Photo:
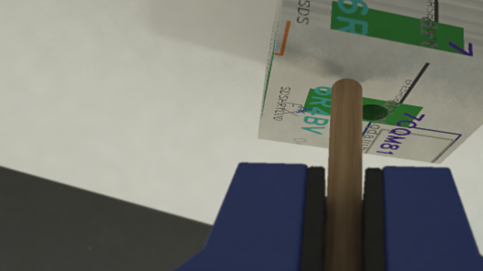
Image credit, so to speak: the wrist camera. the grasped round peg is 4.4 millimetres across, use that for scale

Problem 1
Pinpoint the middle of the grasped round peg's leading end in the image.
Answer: (347, 89)
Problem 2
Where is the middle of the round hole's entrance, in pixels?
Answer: (371, 112)
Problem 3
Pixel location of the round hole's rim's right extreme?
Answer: (388, 113)
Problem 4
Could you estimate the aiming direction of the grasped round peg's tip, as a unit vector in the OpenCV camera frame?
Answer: [-0.01, -0.81, 0.58]
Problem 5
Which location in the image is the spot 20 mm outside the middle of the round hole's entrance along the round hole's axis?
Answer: (368, 232)
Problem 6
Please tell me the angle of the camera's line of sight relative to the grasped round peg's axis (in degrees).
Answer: 45
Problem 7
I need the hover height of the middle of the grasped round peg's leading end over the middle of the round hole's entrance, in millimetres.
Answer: 2.2
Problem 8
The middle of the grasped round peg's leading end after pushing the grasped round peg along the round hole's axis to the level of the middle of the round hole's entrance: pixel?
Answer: (347, 76)
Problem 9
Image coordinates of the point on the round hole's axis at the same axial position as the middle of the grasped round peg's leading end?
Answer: (371, 124)
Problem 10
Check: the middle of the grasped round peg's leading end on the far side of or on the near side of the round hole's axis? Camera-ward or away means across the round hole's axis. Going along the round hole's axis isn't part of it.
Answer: Near side
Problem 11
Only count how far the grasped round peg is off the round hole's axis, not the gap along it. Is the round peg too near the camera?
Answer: Yes
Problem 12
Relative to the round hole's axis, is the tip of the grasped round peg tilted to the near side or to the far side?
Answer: Far side
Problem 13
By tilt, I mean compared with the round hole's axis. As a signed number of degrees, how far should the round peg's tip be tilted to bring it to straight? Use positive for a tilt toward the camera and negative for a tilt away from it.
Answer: +15°
